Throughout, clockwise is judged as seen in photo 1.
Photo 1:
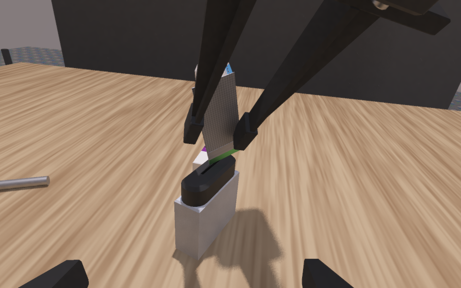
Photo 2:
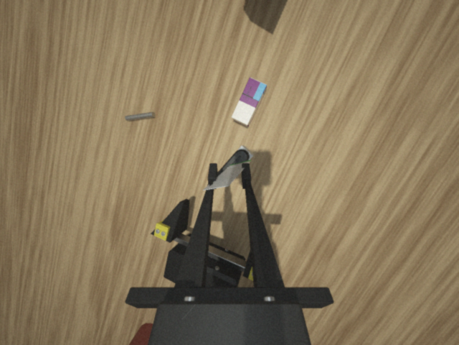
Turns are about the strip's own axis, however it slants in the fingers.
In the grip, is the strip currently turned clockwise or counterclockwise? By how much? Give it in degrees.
counterclockwise, 22°
